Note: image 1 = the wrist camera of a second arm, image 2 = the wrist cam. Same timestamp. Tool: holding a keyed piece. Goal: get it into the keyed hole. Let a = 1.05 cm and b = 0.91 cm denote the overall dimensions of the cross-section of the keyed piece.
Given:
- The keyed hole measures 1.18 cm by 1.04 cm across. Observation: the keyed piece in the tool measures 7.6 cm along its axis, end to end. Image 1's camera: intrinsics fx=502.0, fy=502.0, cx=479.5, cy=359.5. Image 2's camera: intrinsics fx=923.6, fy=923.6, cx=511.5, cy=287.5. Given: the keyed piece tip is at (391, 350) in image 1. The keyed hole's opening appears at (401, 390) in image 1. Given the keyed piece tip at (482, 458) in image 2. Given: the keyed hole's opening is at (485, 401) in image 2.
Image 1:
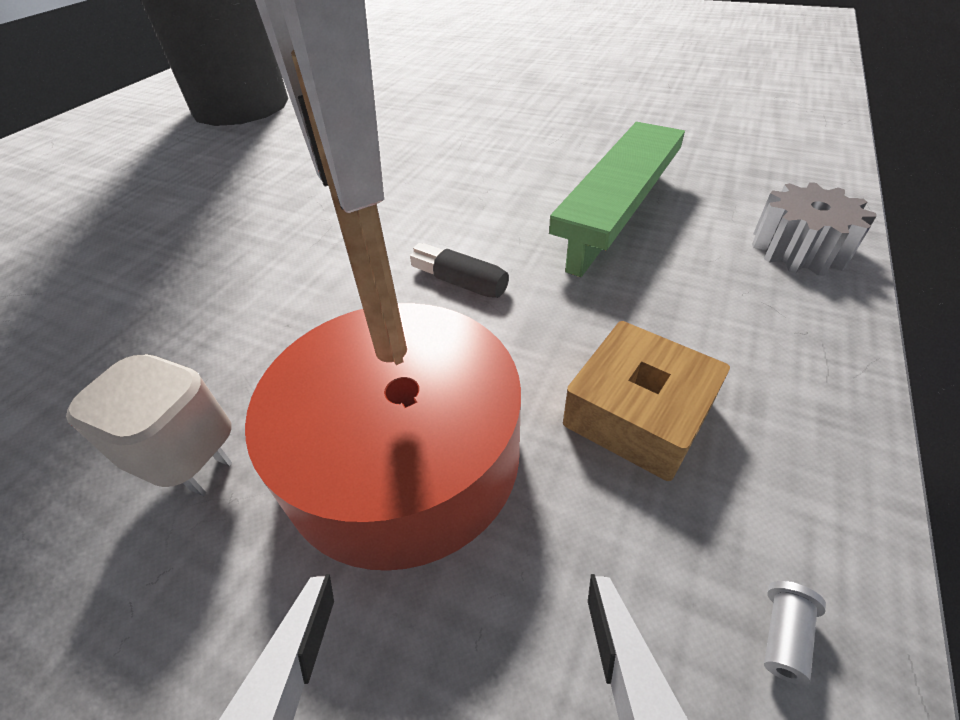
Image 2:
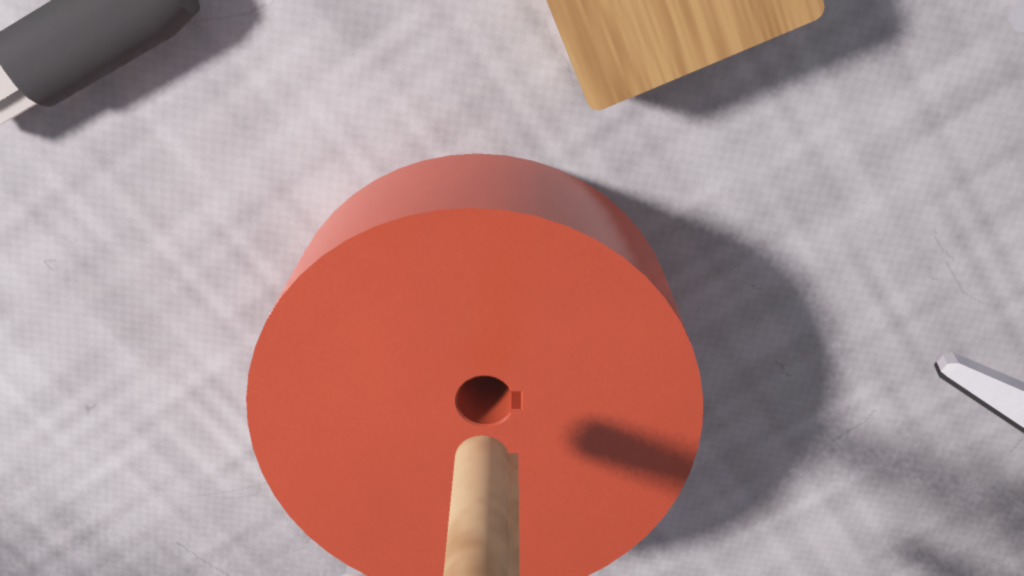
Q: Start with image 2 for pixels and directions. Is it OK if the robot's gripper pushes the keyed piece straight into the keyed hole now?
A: Yes. It's lined up and straight, so slide it straight in.
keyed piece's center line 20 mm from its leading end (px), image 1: (378, 296)
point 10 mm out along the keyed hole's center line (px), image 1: (396, 369)
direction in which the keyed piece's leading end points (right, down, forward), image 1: [0.04, 0.68, 0.73]
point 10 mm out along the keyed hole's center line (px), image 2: (483, 431)
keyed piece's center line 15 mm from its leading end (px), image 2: (479, 515)
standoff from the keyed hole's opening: 18 mm
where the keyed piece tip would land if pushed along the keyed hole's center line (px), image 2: (485, 402)
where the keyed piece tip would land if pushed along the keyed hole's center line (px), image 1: (401, 390)
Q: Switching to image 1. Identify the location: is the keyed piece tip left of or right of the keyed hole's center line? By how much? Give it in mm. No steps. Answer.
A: 0 mm
